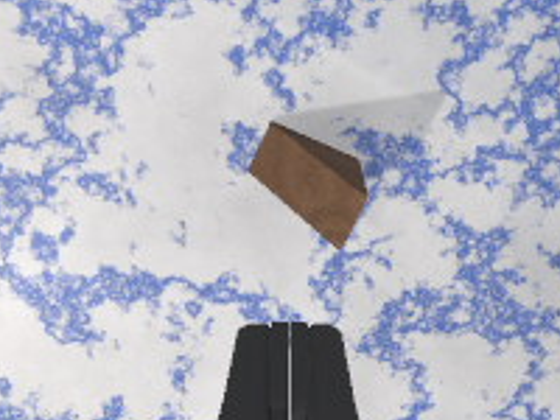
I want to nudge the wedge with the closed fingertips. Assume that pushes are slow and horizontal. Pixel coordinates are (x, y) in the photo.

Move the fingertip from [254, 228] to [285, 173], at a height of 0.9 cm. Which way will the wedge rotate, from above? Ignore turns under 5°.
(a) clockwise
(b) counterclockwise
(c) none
a

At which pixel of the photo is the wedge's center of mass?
[317, 182]

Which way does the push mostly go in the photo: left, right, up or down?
up
